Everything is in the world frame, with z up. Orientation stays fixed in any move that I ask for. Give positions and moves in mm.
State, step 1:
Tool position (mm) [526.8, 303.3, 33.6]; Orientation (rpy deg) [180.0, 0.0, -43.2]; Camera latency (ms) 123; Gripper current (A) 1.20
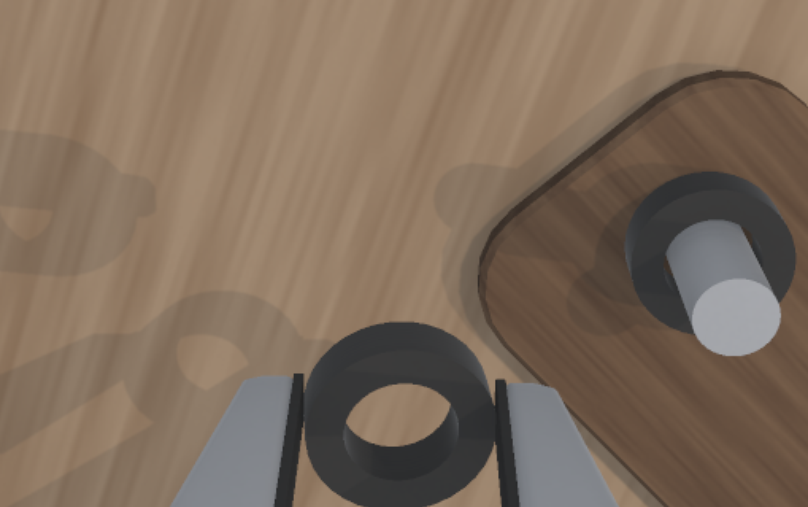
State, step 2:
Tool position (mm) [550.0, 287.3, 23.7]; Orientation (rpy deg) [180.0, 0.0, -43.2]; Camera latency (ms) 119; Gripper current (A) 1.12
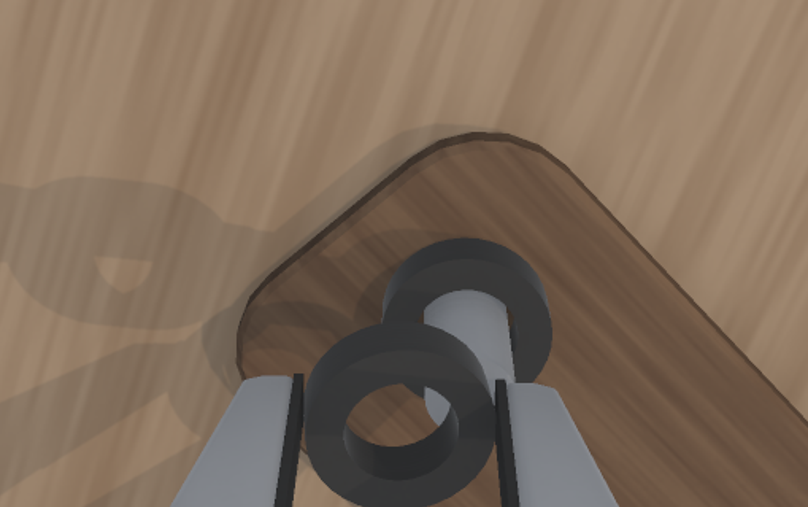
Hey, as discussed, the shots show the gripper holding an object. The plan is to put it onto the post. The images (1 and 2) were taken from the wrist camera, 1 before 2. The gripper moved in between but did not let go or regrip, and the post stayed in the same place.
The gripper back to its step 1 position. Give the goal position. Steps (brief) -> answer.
Now at [550.0, 287.3, 23.7]
Move by [-23.2, 16.0, 9.9]
x: 550.0 - 23.2 = 526.8
y: 287.3 + 16.0 = 303.3
z: 23.7 + 9.9 = 33.6
=> [526.8, 303.3, 33.6]
